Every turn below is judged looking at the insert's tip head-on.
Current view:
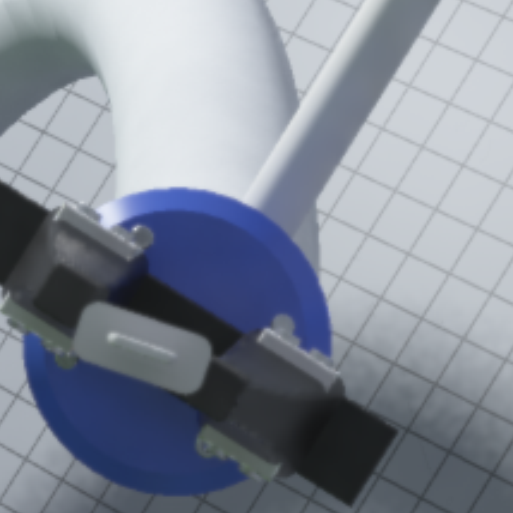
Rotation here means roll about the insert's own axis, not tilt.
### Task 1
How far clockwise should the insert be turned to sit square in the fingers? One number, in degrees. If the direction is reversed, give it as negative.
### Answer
+13
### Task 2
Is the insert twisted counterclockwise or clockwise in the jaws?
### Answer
Counterclockwise
